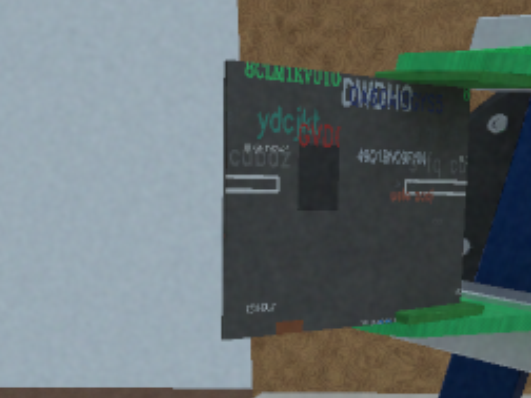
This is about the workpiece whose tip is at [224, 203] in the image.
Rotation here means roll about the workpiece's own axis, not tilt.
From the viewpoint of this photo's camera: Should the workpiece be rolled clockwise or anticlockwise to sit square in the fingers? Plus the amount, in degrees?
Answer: clockwise, 14°
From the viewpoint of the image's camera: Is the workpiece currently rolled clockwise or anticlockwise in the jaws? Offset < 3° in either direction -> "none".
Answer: anticlockwise
